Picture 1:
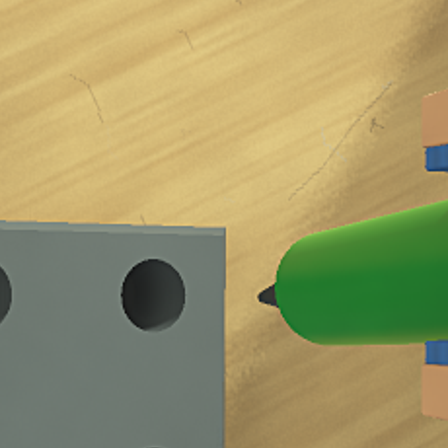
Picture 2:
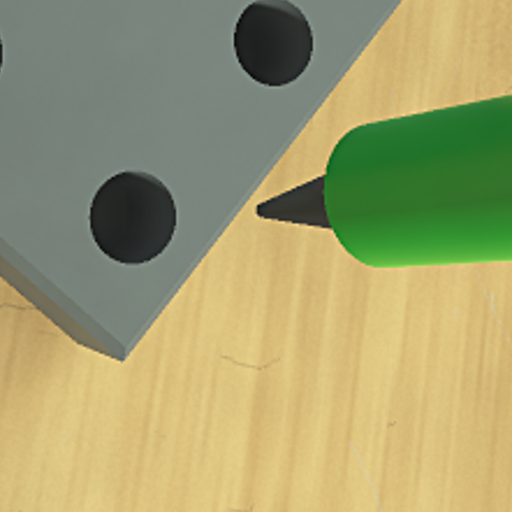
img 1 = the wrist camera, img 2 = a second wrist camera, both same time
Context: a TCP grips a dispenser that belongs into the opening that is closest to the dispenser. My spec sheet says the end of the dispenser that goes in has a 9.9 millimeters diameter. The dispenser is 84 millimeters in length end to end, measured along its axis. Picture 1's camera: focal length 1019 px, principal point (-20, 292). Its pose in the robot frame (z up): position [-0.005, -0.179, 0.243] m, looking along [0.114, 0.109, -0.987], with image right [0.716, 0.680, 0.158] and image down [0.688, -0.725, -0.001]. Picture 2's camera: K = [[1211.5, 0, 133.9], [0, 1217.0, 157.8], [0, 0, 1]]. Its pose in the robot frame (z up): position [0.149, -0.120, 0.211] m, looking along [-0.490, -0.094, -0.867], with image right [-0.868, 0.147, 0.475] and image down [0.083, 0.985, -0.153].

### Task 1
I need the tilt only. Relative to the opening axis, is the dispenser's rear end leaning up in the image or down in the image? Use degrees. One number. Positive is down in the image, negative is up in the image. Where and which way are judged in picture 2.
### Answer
-7
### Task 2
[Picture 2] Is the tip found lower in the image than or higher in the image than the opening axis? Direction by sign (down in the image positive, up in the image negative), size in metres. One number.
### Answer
-0.0026
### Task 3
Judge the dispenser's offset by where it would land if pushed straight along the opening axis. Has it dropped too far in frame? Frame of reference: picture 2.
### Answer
No
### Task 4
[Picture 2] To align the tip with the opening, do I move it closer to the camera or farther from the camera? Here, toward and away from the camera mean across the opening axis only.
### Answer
Closer
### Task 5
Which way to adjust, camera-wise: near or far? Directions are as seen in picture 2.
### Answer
Near.
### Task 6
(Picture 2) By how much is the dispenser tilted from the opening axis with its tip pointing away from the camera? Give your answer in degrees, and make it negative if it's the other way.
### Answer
-9
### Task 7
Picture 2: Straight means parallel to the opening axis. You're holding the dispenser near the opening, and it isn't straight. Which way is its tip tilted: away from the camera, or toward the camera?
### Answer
toward
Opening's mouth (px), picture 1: (153, 295)
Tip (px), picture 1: (262, 297)
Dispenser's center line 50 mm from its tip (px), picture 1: (429, 274)
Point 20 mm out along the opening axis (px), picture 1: (203, 295)
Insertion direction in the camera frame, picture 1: [-0.34, 0.00, 0.94]
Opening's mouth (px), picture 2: (133, 217)
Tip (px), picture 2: (261, 210)
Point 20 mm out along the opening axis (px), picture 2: (180, 221)
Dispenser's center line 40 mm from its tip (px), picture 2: (481, 182)
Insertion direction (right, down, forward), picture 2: [-0.37, 0.01, 0.93]
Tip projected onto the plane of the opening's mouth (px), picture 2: (143, 203)
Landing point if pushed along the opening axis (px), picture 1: (141, 296)
